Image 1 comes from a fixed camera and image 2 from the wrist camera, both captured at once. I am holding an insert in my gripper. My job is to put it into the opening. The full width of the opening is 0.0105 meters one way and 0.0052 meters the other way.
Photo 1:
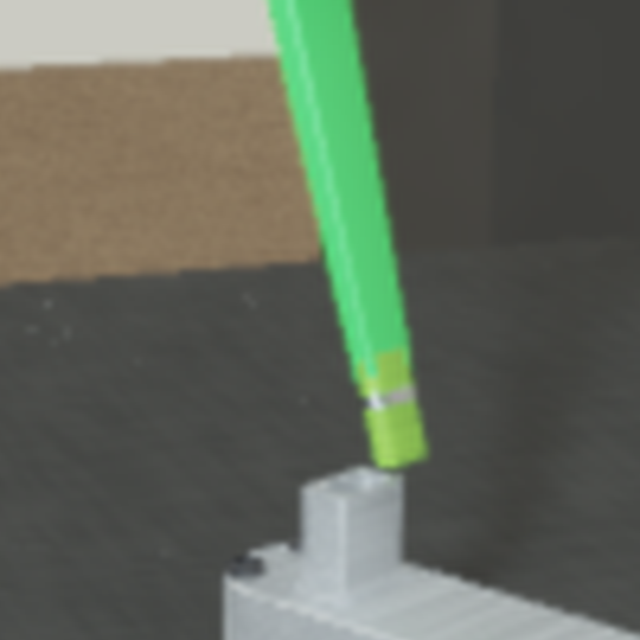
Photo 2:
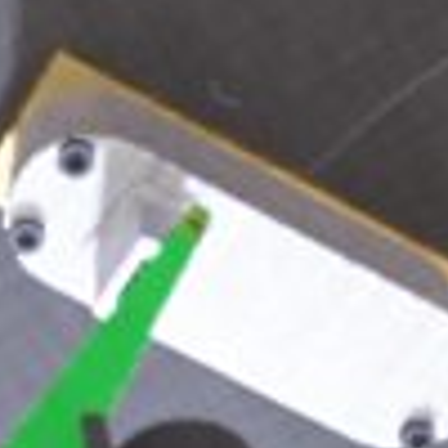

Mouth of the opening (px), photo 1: (354, 483)
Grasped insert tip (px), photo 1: (402, 461)
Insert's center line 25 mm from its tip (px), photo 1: (367, 290)
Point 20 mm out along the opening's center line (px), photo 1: (356, 347)
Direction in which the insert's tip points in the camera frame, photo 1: [0.20, 0.96, 0.18]
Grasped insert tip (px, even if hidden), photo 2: (188, 233)
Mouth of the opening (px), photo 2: (143, 288)
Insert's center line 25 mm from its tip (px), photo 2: (149, 292)
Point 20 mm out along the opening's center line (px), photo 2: (152, 369)
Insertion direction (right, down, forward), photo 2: [0.08, -0.46, 0.88]
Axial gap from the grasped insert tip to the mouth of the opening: 0.9 mm
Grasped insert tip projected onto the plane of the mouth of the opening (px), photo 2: (187, 230)
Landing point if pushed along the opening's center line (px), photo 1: (402, 468)

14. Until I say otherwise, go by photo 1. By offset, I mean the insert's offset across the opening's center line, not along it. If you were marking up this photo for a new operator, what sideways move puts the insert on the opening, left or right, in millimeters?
Left, 6.9 mm

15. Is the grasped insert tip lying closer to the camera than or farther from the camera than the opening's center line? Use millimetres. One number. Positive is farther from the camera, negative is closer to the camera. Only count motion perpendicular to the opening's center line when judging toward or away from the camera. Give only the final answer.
7.5

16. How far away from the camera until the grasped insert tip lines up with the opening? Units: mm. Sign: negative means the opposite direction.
-7.5

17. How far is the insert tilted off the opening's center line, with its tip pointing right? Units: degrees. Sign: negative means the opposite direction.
13.0

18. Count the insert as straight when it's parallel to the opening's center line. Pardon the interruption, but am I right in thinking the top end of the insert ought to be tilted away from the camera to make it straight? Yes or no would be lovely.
No

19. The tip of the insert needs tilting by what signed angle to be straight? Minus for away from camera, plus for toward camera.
-13.3°
